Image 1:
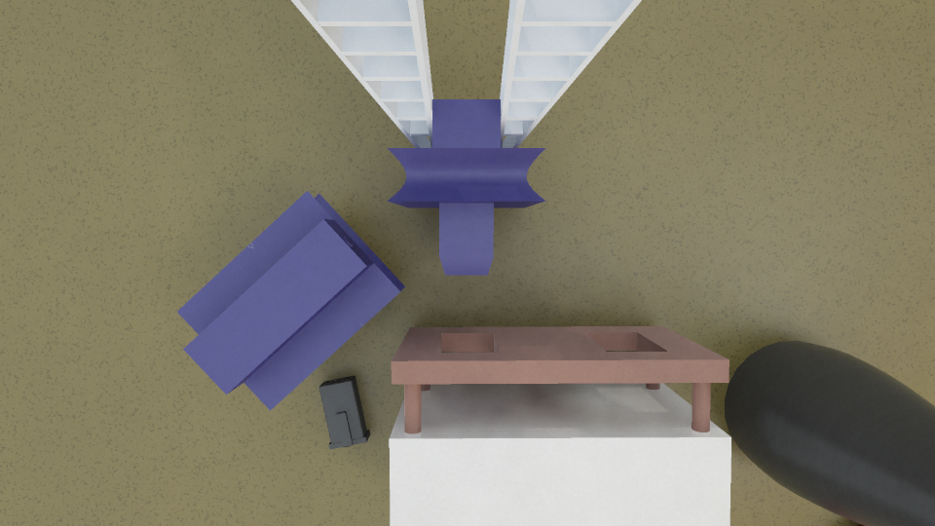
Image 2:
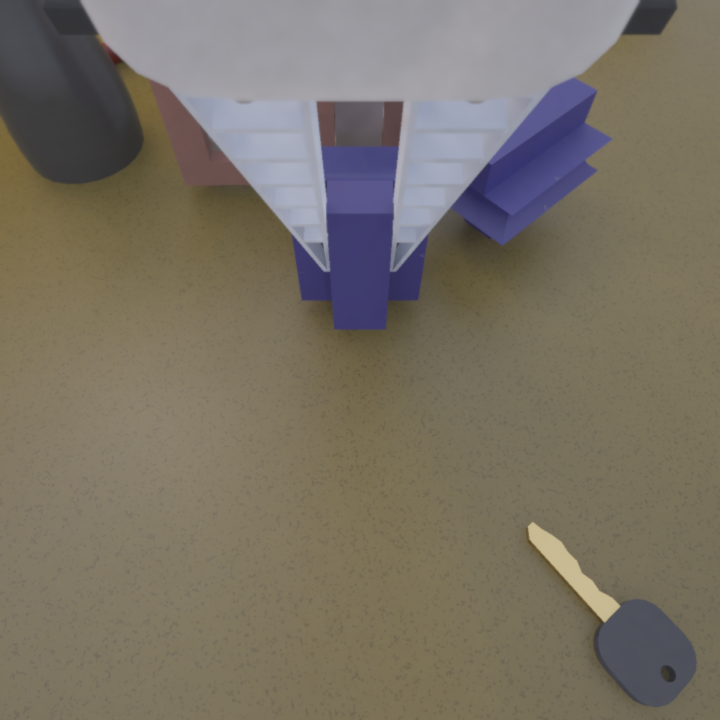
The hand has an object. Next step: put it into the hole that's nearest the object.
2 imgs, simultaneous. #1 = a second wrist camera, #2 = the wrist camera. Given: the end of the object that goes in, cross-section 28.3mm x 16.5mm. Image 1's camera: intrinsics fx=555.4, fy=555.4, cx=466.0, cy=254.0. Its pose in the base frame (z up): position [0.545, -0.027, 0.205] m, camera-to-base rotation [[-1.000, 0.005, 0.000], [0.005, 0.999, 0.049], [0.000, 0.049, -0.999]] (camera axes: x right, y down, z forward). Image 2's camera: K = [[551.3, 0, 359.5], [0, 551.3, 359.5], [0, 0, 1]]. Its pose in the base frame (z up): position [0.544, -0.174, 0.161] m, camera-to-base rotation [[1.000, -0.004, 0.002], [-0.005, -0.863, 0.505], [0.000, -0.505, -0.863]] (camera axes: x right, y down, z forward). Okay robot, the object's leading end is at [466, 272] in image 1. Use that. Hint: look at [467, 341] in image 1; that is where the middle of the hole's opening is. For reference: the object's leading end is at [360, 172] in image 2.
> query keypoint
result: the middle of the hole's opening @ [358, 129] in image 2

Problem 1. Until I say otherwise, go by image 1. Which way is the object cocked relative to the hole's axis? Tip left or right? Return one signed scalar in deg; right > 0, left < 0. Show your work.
Tip at [466, 272]
50 mm back along its center line: [466, 120]
If it were straight, that would be at [465, 120]
The difference has a component of 0.7 px right
At about 3.05 px/mm, that's 0.7 / 3.05 = 0.2 mm
Its back end leans asin(0.2 / 50) = 0° that way
Final answer: 0

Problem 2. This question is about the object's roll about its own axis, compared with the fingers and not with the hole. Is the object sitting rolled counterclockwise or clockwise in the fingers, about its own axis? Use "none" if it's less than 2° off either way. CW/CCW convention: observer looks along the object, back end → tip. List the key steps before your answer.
Across its tip, its midline runs from [446, 272] to [486, 272]
Square in the fingers, that would run from [446, 272] to [486, 272]
So it's rolled about 0°
Final answer: none

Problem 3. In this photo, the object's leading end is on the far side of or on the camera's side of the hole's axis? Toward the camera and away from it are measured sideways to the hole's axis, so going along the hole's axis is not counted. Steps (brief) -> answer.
Image 1: tip at [466, 272], hole at [467, 341]
Image 2: tip at [360, 172], hole at [358, 129]
Let g be the gap along the axis, d the offset away from image 1's camera, and s the offset to the right in image 1
s ≈ -0.3 mm
In image 1 it looks 22.8 mm out along the axis: 0.98 g + 0.2 d = 22.8
In image 2 it looks 14.6 mm out along the axis: 0.6 g + 0.8 d = 14.6
Solving: g = 23.1 mm, d = 0.9 mm
Final answer: Far side

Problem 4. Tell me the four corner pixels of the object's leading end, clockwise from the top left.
[447, 269], [485, 269], [487, 275], [445, 275]

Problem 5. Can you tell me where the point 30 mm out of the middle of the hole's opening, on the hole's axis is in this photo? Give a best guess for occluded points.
[467, 251]

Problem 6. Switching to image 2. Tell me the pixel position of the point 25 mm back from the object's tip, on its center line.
[360, 222]

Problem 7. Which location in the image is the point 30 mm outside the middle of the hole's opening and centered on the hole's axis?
[359, 183]

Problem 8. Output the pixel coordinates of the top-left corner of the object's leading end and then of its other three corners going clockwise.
[341, 146], [378, 146], [377, 195], [342, 195]

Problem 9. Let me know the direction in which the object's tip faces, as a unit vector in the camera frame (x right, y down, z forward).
[0.00, -0.86, 0.51]

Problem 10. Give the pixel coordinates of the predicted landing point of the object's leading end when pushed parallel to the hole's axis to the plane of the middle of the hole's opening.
[359, 131]

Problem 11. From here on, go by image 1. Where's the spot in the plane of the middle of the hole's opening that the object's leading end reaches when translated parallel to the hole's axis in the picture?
[466, 341]
